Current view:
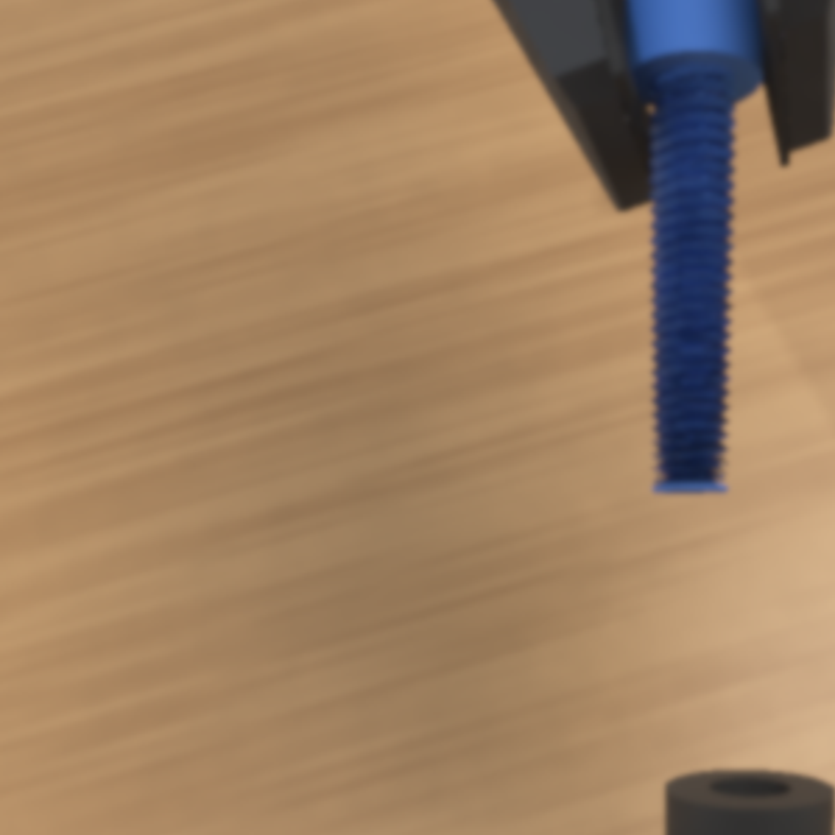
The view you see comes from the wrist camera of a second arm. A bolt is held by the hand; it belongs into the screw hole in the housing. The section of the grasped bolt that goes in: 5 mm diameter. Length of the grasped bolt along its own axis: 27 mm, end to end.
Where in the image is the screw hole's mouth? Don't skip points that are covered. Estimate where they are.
(749, 787)
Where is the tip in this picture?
(689, 492)
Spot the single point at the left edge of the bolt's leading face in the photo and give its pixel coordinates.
(651, 492)
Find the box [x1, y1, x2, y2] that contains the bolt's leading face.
[651, 491, 728, 493]
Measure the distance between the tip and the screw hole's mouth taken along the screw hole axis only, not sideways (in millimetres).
19.0 mm
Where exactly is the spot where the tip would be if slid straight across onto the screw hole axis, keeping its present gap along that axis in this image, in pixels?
(757, 493)
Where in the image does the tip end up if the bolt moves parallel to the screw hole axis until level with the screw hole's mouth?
(686, 788)
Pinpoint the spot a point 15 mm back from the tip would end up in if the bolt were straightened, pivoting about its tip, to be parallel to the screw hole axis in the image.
(692, 228)
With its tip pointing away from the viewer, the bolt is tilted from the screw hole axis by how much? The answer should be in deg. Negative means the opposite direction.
2
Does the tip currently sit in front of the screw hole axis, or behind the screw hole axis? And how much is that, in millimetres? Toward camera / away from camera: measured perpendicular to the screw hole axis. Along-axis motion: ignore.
In front, 0.8 mm
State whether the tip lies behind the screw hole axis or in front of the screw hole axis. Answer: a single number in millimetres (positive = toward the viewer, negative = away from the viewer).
0.8
